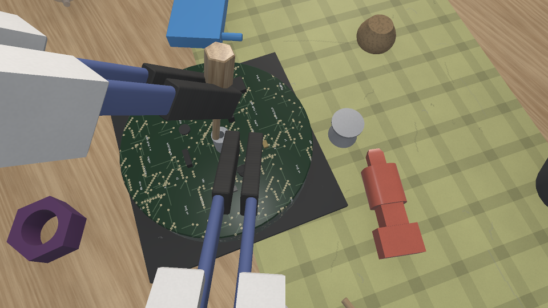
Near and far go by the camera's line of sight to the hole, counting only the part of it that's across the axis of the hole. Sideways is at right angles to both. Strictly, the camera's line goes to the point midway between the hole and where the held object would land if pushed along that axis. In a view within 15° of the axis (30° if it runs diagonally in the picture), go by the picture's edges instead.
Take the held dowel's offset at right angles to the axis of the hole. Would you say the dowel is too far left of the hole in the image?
Yes
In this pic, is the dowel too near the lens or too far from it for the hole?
Too near
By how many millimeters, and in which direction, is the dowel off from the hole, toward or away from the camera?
2 mm toward the camera
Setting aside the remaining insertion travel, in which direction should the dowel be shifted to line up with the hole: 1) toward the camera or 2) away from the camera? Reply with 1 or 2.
2
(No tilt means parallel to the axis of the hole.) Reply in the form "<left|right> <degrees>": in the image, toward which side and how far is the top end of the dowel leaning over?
right 13
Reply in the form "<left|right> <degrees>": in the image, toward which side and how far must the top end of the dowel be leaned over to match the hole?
left 13
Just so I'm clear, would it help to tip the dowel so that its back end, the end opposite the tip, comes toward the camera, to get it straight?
Yes
